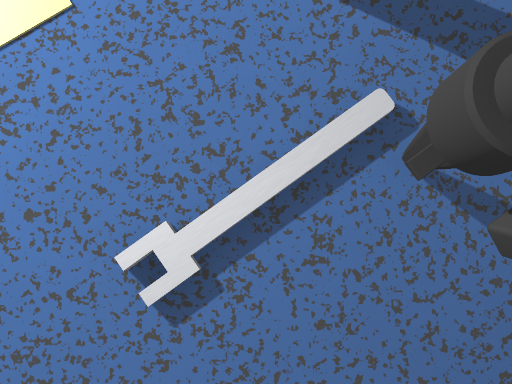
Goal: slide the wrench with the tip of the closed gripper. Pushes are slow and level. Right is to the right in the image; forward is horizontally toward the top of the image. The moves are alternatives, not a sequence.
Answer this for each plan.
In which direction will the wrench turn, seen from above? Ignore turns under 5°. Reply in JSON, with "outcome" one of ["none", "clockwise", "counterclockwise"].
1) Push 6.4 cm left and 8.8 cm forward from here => {"outcome": "counterclockwise"}
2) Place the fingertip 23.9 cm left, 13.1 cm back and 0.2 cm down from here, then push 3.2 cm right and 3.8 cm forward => {"outcome": "none"}
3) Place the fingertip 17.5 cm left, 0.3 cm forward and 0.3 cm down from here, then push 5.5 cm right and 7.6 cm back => {"outcome": "counterclockwise"}
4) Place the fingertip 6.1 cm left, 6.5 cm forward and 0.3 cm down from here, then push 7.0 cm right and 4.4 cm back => {"outcome": "clockwise"}
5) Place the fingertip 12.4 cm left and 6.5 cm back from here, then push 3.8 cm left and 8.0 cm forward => {"outcome": "clockwise"}
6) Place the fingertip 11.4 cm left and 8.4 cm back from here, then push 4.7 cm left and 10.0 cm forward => {"outcome": "clockwise"}
